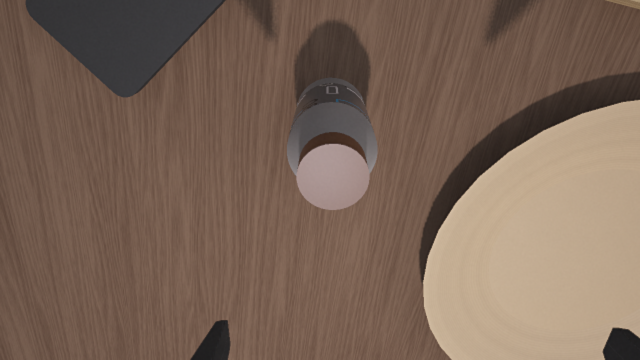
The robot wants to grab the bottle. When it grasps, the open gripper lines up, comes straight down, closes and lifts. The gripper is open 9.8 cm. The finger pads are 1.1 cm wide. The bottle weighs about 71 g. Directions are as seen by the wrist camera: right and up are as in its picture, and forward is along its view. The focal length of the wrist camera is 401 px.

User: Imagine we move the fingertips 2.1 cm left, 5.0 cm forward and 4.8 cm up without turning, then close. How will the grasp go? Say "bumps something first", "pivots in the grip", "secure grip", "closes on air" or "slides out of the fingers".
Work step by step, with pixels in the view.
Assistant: Open fingertips: (205, 159) and (460, 163)
Their height above the table: 8.8 cm
Way in: clear.
The fingers overlap it by 0.3 cm from their tips.
Width at the pads: 2.7 cm
Once gripped, the pads press on it head-on.
Weight: about 71 g
Center of mass: (331, 135), 0.5 cm horizontally from the middle of where it's gripped
The pads can hold that.
Answer: secure grip
